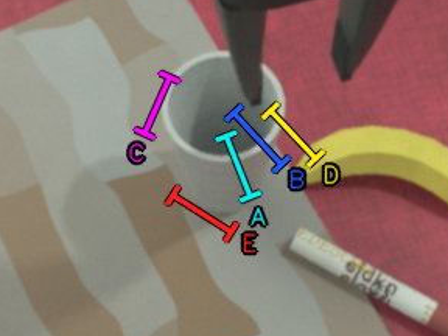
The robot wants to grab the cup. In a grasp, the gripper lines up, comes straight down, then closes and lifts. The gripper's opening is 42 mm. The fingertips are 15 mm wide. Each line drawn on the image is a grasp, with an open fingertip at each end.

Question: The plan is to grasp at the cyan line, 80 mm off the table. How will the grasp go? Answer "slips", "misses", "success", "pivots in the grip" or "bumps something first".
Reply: success
